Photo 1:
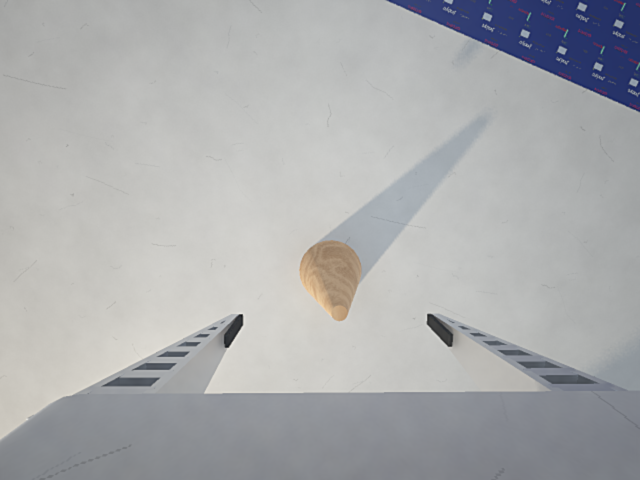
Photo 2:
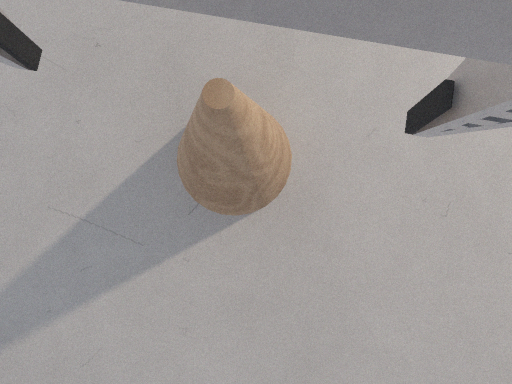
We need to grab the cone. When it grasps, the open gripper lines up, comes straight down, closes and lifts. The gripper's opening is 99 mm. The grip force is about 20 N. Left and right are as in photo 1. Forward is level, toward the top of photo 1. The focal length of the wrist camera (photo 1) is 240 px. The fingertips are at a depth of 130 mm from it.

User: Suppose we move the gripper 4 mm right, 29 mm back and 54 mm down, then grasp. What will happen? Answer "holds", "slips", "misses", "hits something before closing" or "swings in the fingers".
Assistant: misses
